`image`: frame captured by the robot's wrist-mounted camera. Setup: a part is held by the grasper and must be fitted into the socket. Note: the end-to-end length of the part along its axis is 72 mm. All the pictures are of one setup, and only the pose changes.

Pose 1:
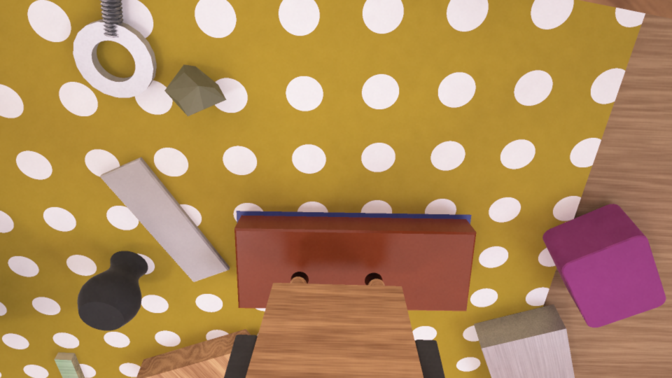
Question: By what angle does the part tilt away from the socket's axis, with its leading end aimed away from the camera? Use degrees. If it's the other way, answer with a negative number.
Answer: 0
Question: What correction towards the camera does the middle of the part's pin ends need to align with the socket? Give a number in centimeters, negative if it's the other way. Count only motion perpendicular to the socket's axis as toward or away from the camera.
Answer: -0.29
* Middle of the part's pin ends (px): [337, 284]

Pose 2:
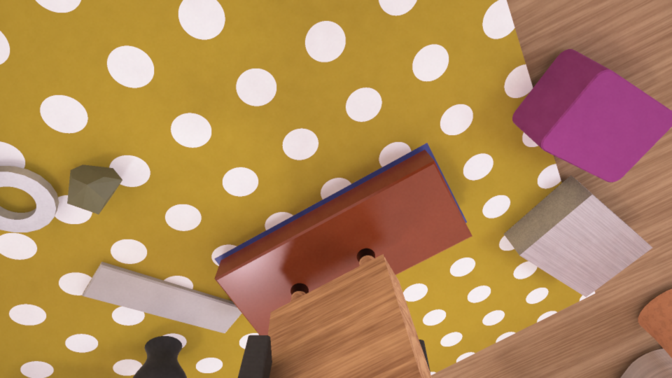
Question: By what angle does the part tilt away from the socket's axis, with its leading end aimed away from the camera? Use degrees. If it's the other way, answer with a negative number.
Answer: 0
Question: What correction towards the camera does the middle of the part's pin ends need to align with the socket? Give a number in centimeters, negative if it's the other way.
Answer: 0.00
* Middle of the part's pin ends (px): [333, 279]

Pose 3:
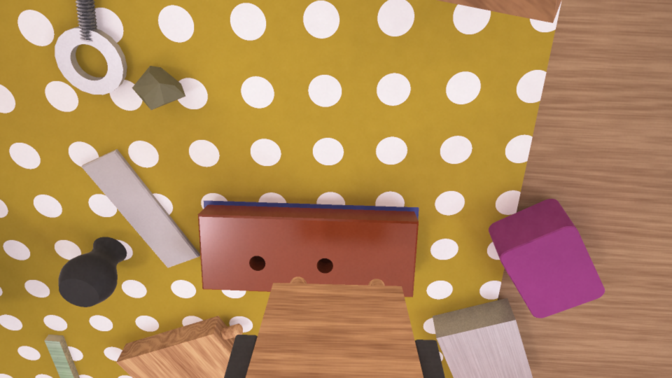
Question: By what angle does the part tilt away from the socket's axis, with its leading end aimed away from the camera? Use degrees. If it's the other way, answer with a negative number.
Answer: -3
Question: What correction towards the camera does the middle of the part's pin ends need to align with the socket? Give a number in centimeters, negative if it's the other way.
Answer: -0.70
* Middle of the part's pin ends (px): [337, 284]
